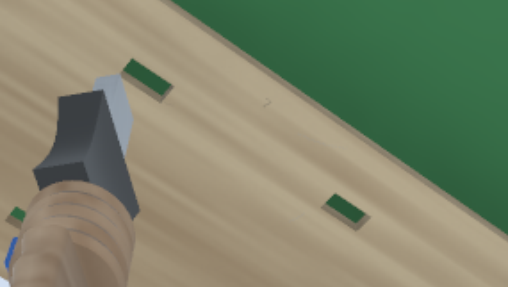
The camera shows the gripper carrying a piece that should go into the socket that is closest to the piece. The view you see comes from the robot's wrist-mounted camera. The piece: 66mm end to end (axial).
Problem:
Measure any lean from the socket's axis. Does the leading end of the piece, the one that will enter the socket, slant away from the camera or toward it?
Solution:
away

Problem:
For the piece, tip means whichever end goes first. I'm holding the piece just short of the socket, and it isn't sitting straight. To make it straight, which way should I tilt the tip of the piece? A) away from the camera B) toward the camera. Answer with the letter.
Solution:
B

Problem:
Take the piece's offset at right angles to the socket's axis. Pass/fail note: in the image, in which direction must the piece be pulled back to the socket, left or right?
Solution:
Right

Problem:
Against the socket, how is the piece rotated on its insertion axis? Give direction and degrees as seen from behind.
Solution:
Clockwise 42°

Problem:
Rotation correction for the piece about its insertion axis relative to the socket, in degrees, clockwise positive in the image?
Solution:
-42

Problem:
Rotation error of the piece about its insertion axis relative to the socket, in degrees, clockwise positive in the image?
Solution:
+42
